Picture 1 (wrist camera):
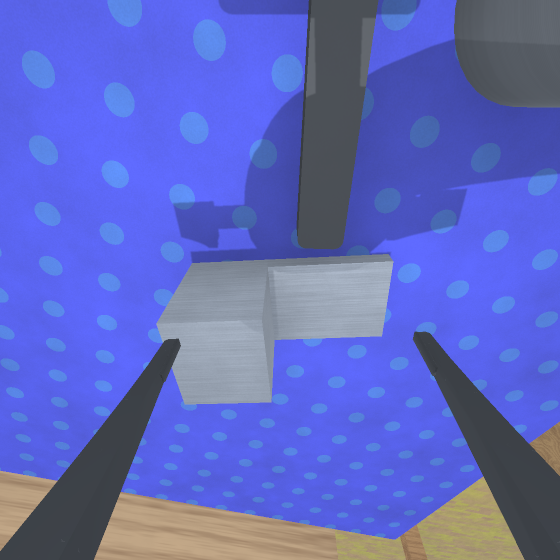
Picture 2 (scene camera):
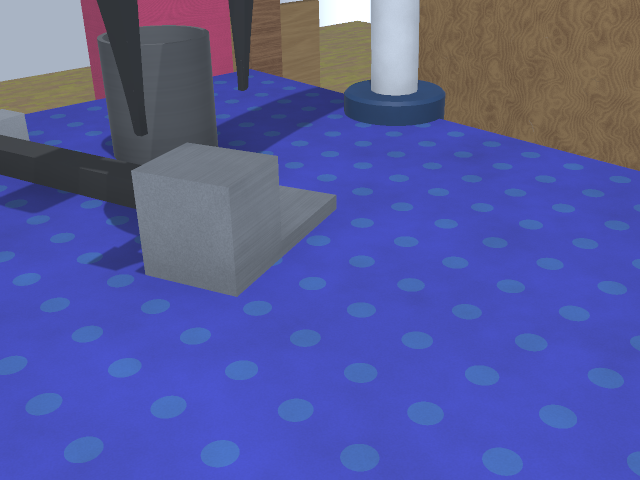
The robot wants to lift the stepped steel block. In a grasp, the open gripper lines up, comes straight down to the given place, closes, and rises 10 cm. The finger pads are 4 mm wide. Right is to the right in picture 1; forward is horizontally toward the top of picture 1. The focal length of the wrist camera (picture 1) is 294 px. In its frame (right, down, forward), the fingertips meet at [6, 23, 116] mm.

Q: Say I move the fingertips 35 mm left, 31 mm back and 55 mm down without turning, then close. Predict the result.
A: It's held firmly, and lifts cleanly.
